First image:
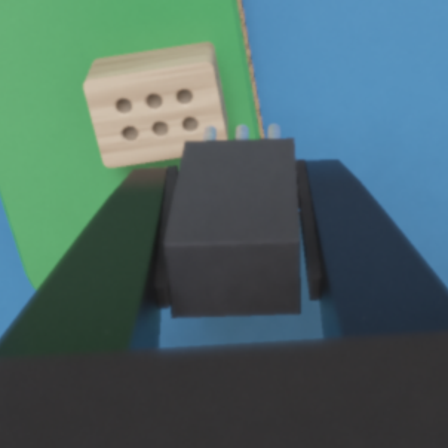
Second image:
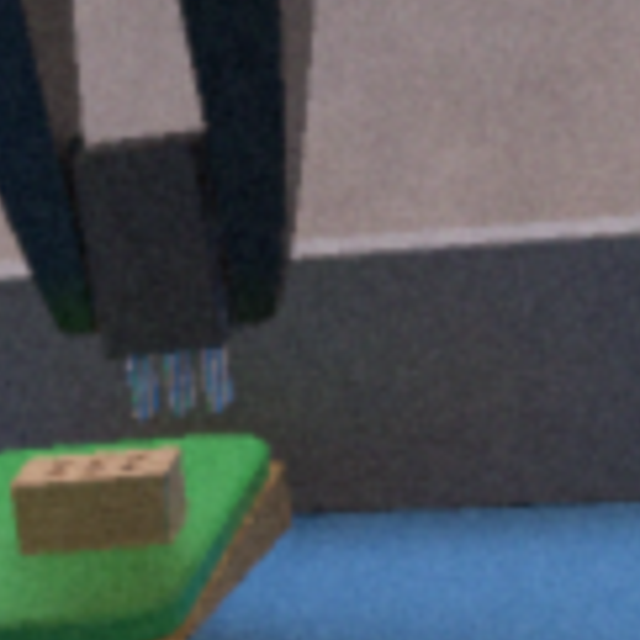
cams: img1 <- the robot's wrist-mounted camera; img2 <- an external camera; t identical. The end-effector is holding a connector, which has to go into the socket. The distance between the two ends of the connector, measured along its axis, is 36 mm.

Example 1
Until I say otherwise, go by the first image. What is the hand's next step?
Swing the connector's tail end 2° right, pivoting on its tip. Twist it 7° counterclockwise, as seen from its tail end. Move the connector 14.3 mm left. Then slide it straight in.
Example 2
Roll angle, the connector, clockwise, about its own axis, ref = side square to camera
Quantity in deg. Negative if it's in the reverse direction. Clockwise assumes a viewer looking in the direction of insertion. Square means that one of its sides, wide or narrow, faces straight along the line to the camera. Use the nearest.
-6
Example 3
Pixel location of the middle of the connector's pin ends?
[243, 144]
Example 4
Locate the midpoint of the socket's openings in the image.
[157, 116]
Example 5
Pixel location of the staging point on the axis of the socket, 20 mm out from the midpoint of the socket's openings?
[145, 173]
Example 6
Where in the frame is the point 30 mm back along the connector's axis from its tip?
[236, 252]
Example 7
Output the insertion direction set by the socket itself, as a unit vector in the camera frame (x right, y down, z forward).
[-0.06, -0.41, 0.91]
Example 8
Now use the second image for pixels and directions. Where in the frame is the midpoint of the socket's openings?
[96, 465]
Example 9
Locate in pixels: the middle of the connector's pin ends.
[184, 410]
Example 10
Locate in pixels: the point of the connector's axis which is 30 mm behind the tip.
[149, 187]
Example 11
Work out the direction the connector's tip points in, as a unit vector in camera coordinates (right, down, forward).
[0.16, 0.93, 0.33]
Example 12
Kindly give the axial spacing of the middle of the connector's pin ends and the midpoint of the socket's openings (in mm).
7.5 mm
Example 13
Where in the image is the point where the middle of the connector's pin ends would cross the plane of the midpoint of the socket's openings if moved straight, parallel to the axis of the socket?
[190, 464]
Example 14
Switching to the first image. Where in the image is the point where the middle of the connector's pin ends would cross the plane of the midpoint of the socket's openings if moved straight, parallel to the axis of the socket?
[242, 124]
